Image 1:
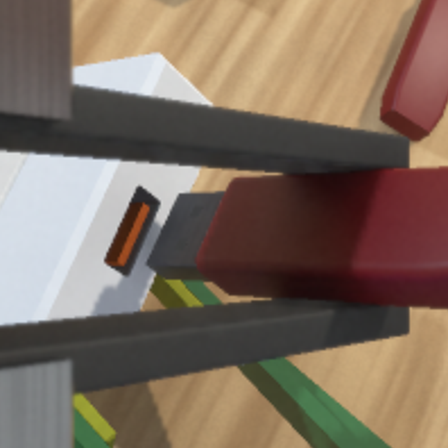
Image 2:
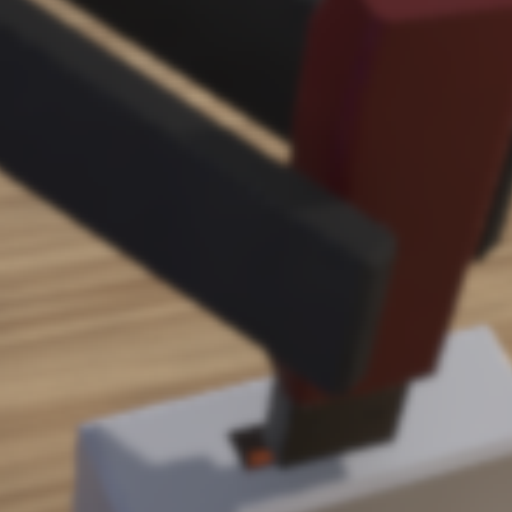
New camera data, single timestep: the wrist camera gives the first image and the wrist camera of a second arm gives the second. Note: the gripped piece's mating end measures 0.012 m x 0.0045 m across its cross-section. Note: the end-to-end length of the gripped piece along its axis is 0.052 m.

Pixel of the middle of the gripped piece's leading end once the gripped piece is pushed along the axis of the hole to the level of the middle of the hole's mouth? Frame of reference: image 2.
(323, 462)
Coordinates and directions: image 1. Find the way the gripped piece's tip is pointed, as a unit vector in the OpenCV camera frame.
[-0.80, 0.00, 0.60]
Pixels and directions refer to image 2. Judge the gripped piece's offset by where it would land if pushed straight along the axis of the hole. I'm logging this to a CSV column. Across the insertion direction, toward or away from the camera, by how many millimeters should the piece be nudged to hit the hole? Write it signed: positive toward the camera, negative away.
-2.3
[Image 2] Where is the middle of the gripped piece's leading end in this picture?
(329, 439)
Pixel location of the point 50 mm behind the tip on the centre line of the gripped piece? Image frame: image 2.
(431, 3)
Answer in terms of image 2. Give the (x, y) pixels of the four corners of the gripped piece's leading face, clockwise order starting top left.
(260, 435), (377, 408), (396, 444), (278, 472)
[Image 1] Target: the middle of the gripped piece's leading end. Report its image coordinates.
(171, 235)
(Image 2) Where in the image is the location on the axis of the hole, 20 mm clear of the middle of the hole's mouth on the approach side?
(326, 298)
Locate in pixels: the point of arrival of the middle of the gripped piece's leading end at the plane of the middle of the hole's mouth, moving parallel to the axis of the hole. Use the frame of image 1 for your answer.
(154, 235)
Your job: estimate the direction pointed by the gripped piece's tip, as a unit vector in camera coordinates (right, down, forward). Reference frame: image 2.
[-0.21, 0.55, 0.81]
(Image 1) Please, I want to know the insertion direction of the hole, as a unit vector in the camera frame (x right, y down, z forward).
[-0.81, -0.01, 0.59]
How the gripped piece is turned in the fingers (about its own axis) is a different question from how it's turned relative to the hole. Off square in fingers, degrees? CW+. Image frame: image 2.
+31.3°
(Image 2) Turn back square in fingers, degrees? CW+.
-31.3°
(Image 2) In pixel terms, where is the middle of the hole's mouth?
(295, 436)
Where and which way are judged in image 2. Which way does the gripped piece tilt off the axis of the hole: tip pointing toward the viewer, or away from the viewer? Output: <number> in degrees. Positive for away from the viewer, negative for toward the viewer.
-0.6
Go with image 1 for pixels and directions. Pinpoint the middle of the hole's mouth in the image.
(133, 231)
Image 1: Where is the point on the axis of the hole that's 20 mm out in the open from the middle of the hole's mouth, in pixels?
(236, 231)
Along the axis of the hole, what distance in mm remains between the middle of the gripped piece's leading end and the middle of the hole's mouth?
3.7 mm
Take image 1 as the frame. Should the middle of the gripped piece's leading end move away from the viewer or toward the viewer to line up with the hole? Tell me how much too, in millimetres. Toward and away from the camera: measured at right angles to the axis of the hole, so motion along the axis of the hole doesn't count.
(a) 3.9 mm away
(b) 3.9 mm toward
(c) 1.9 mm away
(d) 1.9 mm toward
b
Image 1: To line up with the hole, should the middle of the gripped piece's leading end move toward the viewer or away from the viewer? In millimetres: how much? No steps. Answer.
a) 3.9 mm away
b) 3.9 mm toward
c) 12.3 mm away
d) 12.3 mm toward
b
